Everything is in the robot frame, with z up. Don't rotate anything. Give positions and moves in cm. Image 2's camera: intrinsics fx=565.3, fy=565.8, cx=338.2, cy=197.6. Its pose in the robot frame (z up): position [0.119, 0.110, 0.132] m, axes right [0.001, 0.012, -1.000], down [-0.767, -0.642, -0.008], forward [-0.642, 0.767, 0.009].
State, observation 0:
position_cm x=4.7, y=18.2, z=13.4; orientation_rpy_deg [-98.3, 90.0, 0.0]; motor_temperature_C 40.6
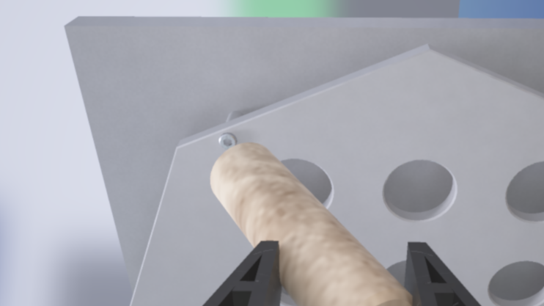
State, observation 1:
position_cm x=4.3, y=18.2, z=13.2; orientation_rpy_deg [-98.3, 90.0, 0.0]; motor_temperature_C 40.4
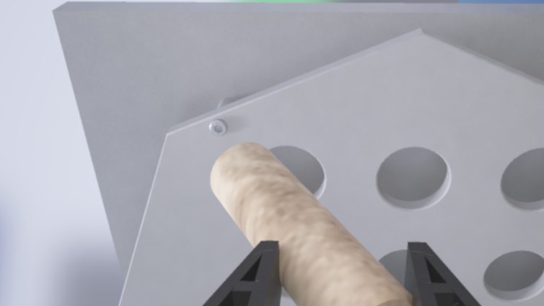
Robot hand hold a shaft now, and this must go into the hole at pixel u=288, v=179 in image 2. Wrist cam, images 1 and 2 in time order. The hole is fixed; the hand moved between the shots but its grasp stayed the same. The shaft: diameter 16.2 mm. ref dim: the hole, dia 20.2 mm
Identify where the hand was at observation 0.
x=4.7, y=18.2, z=13.4
